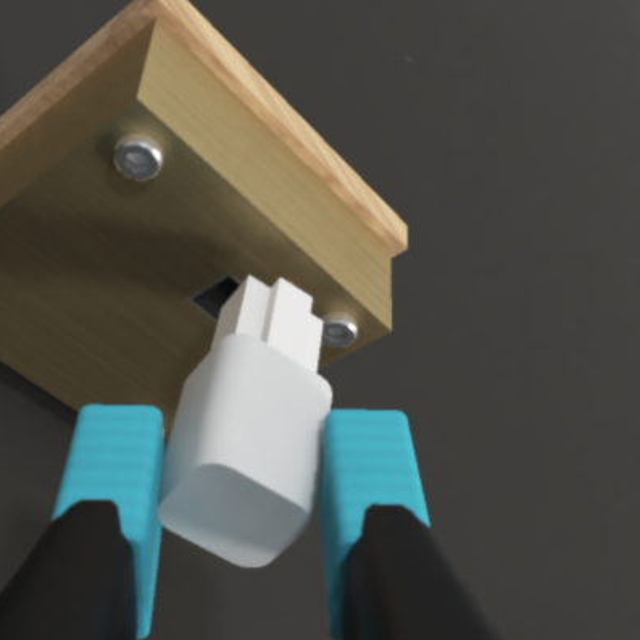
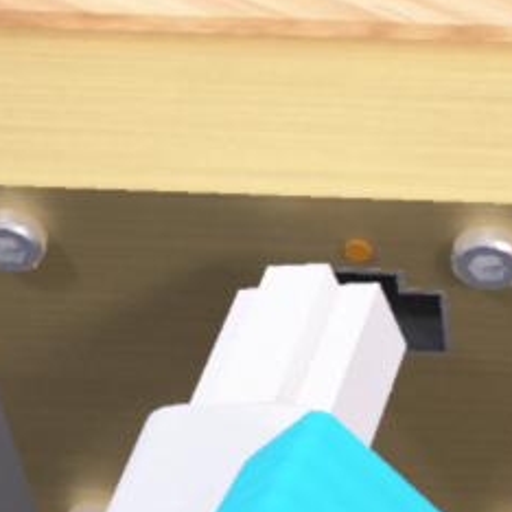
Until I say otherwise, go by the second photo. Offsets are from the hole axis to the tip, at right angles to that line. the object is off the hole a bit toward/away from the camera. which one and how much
toward, 7.7 mm
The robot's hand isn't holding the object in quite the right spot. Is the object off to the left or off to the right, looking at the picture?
It's off to the left.
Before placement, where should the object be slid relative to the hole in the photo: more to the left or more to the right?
It should be slid more to the right.
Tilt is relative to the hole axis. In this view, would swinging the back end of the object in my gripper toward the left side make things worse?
Yes
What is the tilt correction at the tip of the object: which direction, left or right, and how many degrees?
Left, 9°
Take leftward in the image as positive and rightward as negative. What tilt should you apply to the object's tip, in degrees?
9°
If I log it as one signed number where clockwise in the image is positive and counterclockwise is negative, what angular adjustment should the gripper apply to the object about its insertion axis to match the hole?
15°
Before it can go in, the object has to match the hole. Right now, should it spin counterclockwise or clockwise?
clockwise
